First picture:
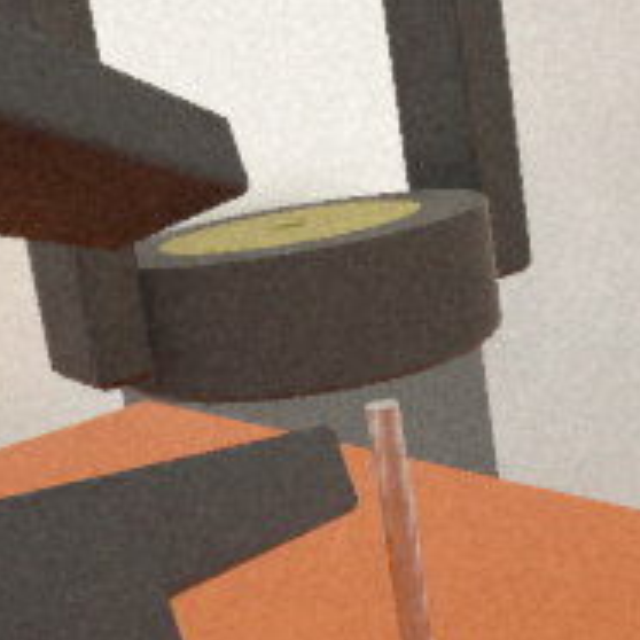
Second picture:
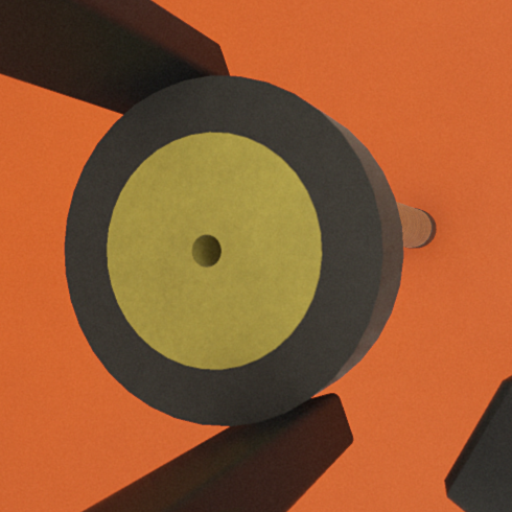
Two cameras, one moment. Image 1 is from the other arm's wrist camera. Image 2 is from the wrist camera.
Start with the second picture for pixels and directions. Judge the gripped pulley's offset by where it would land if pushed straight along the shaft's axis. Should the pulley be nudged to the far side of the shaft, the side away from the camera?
No

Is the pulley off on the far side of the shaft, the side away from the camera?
Yes

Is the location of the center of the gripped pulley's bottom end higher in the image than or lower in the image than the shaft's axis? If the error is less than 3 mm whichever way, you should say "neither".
Lower

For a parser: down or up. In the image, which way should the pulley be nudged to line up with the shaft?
up

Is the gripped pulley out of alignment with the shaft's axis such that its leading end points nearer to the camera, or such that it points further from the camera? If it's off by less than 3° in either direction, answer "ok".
ok

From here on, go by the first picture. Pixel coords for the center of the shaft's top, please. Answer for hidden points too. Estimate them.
[381, 404]

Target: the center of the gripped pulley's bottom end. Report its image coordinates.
[307, 348]

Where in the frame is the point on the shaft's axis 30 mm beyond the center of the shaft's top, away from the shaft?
[340, 119]

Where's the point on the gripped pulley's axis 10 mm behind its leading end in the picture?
[292, 255]

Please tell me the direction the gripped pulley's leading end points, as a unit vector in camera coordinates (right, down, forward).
[0.17, 0.97, 0.19]

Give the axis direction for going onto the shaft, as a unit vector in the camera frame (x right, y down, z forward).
[0.17, 0.97, 0.19]

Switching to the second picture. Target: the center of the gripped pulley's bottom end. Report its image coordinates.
[249, 250]

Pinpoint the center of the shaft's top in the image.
[279, 203]

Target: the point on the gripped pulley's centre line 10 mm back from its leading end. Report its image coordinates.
[217, 250]

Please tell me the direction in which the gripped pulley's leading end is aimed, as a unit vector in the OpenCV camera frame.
[0.43, 0.00, 0.90]

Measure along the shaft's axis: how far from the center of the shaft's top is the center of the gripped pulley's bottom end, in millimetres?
7.1 mm

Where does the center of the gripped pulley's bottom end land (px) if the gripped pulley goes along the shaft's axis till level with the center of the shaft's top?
[268, 250]

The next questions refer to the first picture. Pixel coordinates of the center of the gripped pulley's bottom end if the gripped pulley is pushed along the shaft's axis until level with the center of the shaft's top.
[317, 413]
